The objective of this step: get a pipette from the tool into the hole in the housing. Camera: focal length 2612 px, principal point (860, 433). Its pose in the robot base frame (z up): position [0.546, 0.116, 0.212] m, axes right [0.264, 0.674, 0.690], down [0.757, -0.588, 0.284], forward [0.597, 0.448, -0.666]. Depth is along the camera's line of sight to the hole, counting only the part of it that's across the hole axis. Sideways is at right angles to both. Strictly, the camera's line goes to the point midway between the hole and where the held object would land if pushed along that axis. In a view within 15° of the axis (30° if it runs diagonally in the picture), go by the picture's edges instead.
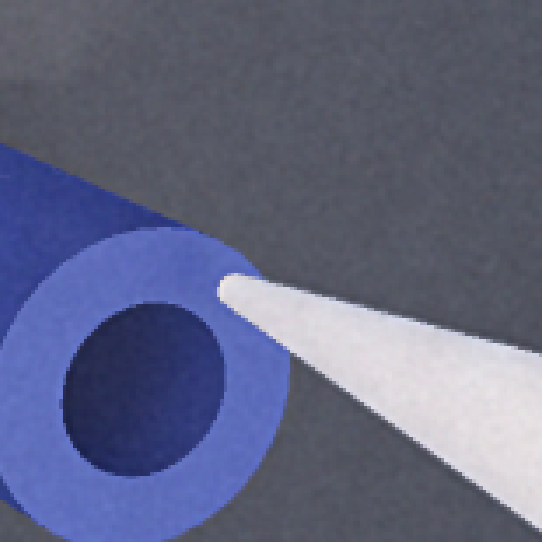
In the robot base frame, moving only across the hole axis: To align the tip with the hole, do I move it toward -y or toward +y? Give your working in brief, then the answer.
Move toward the bottom of the picture ≈ 9.1 mm, along [0.51, -0.86, 0.00]
Move away from the viewer ≈ -0.5 mm, along [0.86, 0.51, 0.00]
y: 9.1 × -0.86 + -0.5 × 0.51 = -8.1 mm
Answer: -y
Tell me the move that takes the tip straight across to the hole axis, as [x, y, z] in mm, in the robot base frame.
[4.2, -8.1, 0.0]
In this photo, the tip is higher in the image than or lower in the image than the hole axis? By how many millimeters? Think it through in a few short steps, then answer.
Tip at (233, 289), hole at (145, 390)
Gap along the axis ≈ 3.0 mm
Pushed straight in, it lands at (211, 279)
Its miss has a component of 128.7 px toward the top of the picture
Scale that way ≈ 14.17 px/mm
Offset = 128.7 / 14.17 = 9.1 mm
Answer: 9.1 mm higher
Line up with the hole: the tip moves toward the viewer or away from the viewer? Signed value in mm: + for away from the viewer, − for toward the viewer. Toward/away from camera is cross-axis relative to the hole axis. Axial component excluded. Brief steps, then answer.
Tip at (233, 289), hole at (145, 390)
Gap along the axis ≈ 3.0 mm
Pushed straight in, it lands at (211, 279)
Its miss has a component of 5.9 px away from the viewer
Scale that way ≈ 12.05 px/mm
Offset = 5.9 / 12.05 = 0.5 mm
Answer: -0.5
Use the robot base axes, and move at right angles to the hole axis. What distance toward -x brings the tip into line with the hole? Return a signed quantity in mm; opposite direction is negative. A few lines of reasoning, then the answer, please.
Move toward the bottom of the picture ≈ 9.1 mm, along [0.51, -0.86, 0.00]
Move away from the viewer ≈ -0.5 mm, along [0.86, 0.51, 0.00]
x: 9.1 × 0.51 + -0.5 × 0.86 = 4.2 mm
Answer: -4.2
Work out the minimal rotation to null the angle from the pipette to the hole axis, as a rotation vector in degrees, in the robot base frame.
[-1, 1, 0]
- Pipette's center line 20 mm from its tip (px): (392, 364)
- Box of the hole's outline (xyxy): [62, 302, 225, 476]
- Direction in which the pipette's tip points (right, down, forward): [-0.68, -0.28, 0.68]
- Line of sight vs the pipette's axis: 34 degrees
